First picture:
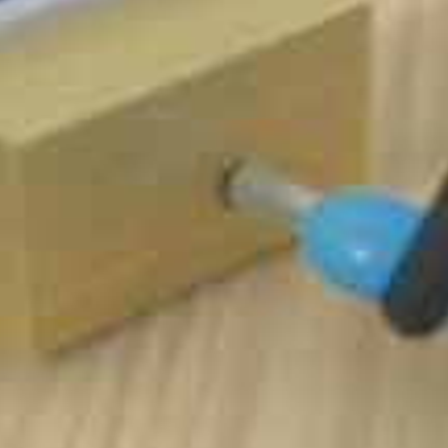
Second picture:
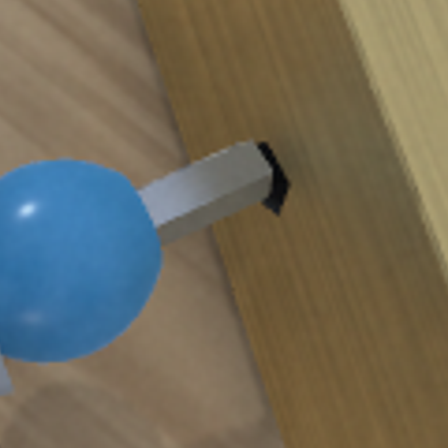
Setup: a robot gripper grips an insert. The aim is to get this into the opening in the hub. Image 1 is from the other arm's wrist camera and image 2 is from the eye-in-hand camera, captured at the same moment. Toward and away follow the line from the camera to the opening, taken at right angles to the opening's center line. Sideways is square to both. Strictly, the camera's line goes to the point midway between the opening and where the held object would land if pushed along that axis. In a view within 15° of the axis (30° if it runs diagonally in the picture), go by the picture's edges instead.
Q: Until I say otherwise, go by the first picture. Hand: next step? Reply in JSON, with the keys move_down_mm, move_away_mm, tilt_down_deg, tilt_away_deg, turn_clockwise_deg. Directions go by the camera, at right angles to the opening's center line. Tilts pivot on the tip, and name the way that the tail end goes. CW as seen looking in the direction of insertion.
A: {"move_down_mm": 0.6, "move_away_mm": 1.9, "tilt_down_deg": 0, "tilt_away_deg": -9, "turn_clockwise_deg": 0}
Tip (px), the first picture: (239, 181)
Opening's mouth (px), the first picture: (237, 185)
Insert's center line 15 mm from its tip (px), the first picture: (334, 226)
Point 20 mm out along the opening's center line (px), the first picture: (351, 239)
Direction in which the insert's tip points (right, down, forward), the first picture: [-0.73, -0.40, 0.55]
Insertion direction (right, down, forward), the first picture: [-0.64, -0.37, 0.68]
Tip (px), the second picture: (255, 165)
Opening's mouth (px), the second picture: (264, 176)
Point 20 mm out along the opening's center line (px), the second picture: (73, 233)
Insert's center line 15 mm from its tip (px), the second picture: (112, 231)
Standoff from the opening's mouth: 1.6 mm
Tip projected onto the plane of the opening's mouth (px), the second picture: (270, 161)
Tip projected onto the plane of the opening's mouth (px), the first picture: (231, 177)

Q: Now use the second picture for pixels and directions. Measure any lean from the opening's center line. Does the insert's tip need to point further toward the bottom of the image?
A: Yes
